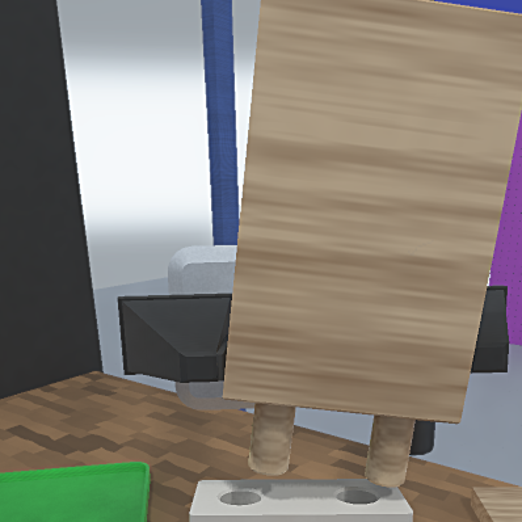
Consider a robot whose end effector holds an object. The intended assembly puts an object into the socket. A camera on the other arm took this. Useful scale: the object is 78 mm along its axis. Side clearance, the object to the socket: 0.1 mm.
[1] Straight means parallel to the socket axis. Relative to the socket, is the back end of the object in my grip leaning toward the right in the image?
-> Yes
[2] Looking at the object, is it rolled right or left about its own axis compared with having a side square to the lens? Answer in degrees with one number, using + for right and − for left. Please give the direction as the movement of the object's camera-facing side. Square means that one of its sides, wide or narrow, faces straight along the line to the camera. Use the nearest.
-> 9
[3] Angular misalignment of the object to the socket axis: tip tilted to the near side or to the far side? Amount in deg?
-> 0°
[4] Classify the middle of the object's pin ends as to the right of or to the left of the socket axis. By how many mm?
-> right, 5 mm
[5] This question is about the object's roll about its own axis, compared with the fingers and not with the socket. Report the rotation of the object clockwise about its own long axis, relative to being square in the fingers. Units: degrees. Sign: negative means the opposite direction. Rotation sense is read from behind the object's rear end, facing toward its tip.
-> 0
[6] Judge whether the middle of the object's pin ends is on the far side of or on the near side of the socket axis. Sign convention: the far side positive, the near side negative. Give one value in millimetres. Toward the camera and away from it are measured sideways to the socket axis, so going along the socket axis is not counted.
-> 0
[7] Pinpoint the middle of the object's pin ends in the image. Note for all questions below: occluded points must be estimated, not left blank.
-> x=326, y=475
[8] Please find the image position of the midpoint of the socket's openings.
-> x=298, y=495
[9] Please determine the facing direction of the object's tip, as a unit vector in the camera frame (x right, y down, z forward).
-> [-0.12, 0.97, 0.23]
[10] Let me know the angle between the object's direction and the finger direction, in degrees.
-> 91°
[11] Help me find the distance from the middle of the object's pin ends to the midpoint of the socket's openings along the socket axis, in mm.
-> 4 mm
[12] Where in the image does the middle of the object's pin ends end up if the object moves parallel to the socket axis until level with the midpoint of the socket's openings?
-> x=325, y=495
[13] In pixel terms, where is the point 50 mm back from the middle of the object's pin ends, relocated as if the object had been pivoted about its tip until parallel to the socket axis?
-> x=333, y=198
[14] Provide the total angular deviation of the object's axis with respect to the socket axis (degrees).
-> 6°
